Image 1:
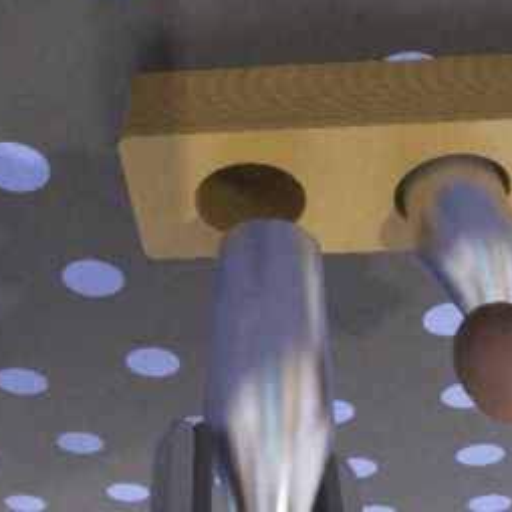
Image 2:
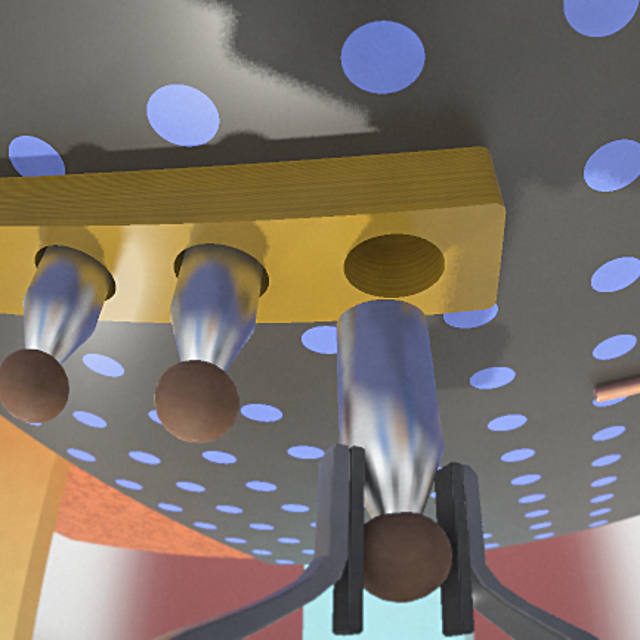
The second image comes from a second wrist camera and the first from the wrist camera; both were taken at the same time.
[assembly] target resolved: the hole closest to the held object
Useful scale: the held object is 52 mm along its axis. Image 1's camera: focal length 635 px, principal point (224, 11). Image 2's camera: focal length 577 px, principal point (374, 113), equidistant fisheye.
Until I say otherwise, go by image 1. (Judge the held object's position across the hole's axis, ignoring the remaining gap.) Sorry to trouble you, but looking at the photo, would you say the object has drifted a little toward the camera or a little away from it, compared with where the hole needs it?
toward

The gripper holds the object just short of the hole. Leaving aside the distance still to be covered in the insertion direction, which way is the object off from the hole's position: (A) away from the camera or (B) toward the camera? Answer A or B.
B

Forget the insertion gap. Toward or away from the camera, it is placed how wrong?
Too much toward the camera

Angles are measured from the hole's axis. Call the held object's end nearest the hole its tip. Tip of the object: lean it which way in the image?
Left

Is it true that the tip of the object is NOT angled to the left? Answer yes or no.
yes

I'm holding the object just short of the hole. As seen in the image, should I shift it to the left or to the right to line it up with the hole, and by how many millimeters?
To the left, 3.0 mm

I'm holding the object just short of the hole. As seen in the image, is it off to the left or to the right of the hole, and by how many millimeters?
To the right, 3.0 mm

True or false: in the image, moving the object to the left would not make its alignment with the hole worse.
True
